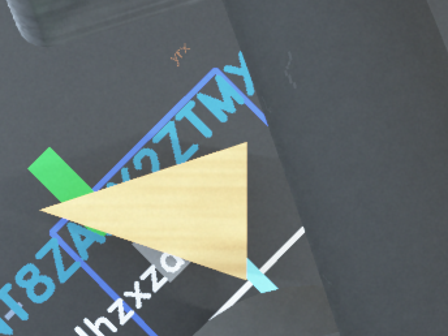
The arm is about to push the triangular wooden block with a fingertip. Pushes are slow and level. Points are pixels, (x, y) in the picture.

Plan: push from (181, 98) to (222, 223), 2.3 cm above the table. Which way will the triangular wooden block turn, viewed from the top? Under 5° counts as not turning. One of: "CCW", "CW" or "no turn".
CW
